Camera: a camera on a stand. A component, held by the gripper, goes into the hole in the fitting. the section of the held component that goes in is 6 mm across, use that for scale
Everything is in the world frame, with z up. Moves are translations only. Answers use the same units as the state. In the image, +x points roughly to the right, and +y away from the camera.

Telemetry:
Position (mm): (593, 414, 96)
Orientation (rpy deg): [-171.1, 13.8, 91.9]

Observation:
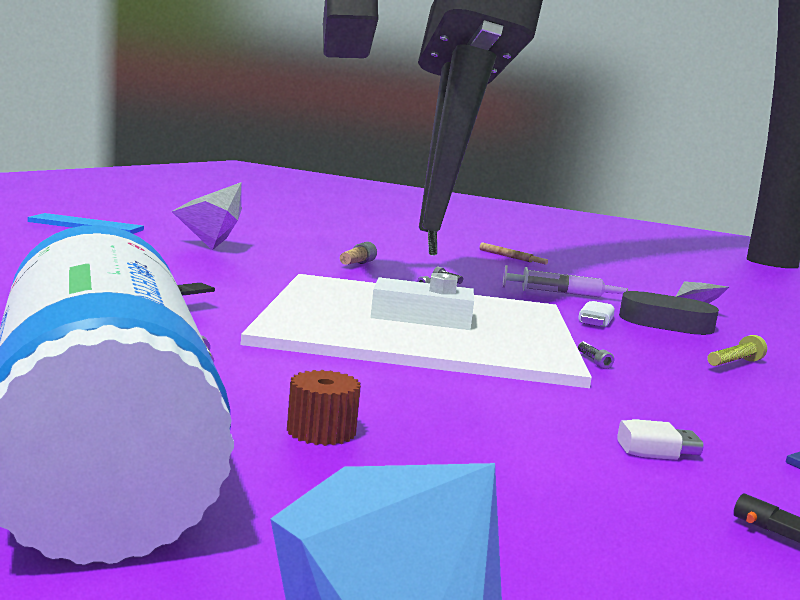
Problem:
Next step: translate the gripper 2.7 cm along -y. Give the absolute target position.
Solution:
(593, 387, 96)
